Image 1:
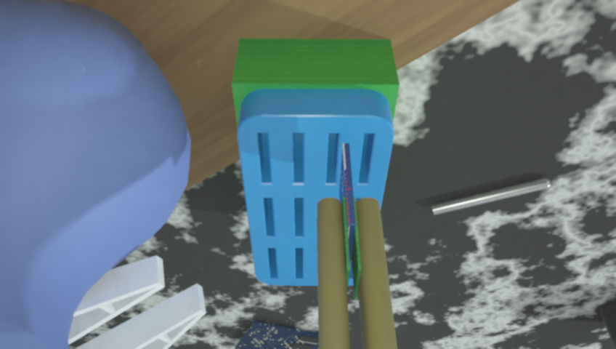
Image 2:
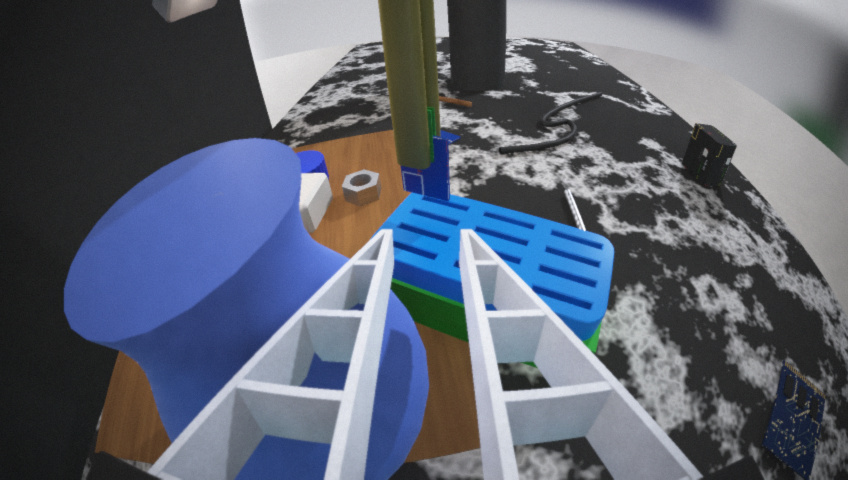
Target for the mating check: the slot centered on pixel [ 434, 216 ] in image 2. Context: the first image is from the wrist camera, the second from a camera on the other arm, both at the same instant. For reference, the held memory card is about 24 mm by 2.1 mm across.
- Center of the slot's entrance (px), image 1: [332, 160]
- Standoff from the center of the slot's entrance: 9.1 mm
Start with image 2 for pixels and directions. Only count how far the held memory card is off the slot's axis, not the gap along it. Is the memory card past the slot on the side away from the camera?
Yes
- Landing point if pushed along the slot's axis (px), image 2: [427, 209]
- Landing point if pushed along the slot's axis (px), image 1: [342, 149]
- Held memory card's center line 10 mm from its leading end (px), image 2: [424, 177]
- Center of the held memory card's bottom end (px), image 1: [343, 168]
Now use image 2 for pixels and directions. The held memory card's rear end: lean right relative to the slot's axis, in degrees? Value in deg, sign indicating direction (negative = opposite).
0
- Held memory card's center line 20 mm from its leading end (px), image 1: [347, 216]
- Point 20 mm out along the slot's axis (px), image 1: [334, 204]
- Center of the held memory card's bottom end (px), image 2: [426, 194]
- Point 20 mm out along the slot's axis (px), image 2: [432, 181]
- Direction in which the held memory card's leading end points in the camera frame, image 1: [0.00, -0.74, 0.68]
